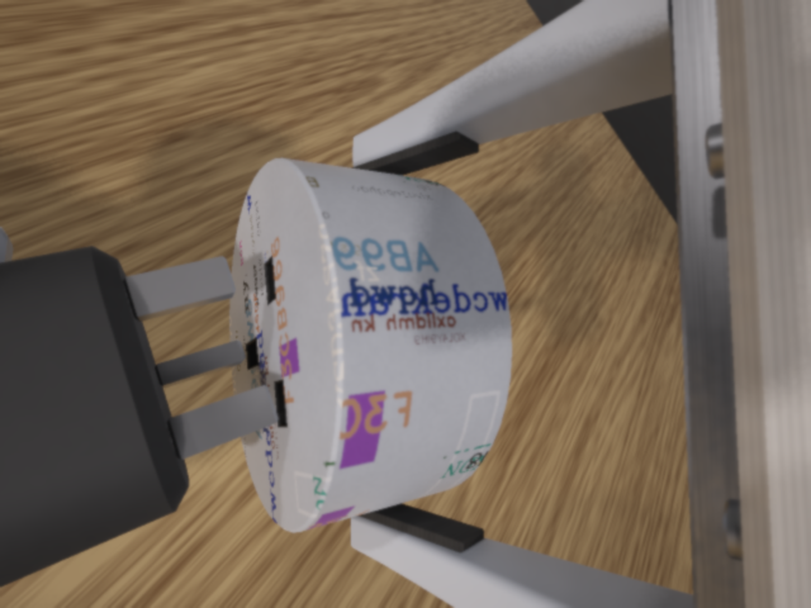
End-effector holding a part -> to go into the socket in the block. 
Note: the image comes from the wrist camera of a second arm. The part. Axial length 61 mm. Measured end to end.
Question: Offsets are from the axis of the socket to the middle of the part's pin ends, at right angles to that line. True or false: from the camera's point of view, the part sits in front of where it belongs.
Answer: True

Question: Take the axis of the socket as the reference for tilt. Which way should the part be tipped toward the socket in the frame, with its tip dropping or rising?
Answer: dropping

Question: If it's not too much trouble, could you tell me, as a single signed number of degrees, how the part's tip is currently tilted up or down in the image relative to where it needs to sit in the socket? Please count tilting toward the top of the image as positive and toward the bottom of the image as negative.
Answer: +14°

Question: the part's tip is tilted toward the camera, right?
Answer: yes
